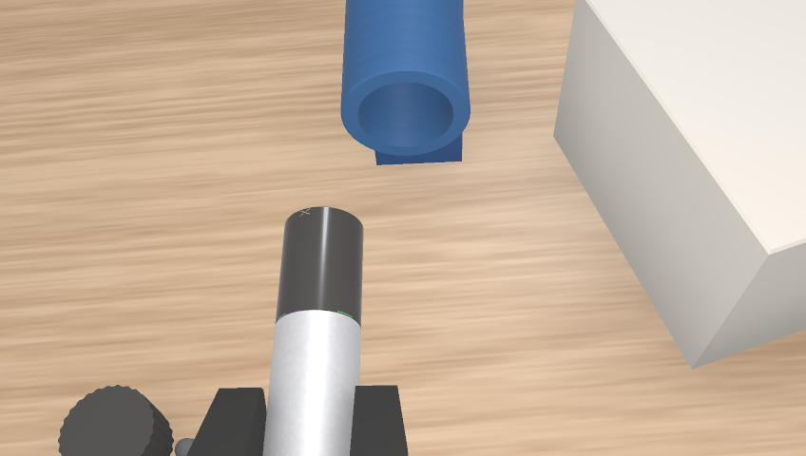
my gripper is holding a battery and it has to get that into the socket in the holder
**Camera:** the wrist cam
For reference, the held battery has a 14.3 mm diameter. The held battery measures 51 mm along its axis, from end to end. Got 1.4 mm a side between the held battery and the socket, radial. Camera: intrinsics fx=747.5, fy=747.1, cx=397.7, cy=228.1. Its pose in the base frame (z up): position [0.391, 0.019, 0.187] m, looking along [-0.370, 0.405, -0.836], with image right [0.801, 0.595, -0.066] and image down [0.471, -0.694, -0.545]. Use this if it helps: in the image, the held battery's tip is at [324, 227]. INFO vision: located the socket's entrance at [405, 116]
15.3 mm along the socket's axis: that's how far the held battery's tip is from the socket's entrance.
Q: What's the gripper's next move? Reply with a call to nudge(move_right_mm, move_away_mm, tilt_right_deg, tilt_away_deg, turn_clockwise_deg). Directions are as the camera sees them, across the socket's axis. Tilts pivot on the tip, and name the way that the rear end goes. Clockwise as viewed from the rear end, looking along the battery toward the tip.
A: nudge(14.1, -13.5, 0, 0, 0)
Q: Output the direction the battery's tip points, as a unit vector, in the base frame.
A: [-0.60, 0.80, 0.00]
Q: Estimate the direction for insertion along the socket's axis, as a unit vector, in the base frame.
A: [-0.60, 0.80, 0.00]
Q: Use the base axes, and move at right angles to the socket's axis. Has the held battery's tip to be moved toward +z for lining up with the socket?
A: yes
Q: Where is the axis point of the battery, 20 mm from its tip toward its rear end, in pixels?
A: [318, 327]
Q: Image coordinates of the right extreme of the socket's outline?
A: [453, 117]
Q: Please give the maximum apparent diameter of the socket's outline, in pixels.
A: 96
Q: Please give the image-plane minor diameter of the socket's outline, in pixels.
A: 64
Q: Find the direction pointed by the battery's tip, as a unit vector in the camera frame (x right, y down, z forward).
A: [0.00, -0.84, 0.55]
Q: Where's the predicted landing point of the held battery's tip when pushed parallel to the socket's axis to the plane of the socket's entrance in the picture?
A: [328, 161]
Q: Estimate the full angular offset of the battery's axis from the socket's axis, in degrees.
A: 0
